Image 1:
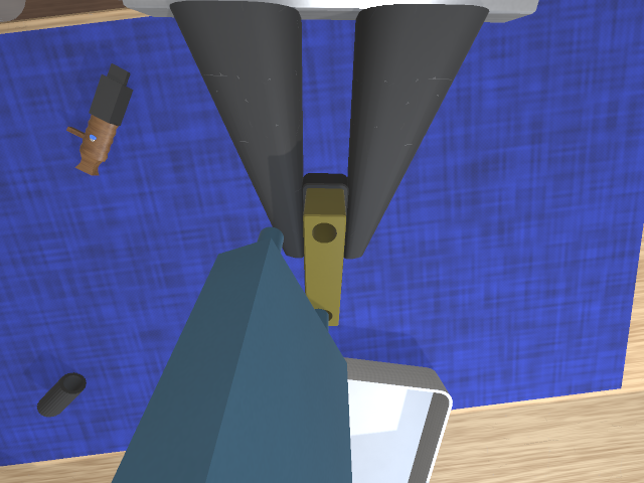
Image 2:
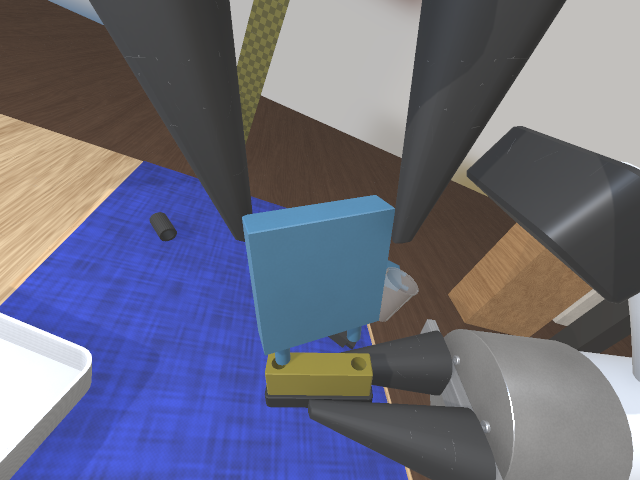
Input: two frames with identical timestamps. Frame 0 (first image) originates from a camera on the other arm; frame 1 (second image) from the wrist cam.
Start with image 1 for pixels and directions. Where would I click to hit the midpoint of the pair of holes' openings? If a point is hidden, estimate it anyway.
(323, 279)
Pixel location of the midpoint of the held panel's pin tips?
(297, 278)
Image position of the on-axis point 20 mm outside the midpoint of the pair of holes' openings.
(322, 332)
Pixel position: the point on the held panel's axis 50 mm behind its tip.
(273, 468)
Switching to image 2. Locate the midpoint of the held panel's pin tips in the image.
(319, 348)
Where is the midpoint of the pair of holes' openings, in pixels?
(318, 363)
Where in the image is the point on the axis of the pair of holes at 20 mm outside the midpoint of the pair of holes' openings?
(319, 333)
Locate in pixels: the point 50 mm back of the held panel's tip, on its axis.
(320, 263)
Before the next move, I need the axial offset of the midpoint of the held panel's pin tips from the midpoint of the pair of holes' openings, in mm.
0 mm
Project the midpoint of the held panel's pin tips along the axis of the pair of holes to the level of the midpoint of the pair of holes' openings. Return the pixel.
(319, 348)
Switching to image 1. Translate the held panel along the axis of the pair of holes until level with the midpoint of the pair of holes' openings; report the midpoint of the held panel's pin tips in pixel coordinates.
(297, 278)
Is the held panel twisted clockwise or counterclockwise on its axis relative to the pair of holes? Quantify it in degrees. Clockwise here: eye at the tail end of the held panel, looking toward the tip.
Counterclockwise, 21.9°
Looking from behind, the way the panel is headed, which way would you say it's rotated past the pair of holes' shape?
Counterclockwise.
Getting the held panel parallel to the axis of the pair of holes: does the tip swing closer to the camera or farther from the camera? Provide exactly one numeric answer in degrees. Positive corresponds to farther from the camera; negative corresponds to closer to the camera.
0.0
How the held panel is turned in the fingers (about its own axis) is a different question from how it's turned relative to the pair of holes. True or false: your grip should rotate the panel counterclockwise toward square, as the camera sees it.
False
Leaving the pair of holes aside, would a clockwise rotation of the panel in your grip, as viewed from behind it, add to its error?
No
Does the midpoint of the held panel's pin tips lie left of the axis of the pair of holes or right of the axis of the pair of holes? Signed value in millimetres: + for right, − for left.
-8
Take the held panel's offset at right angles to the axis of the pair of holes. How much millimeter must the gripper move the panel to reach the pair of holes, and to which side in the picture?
8 mm to the right
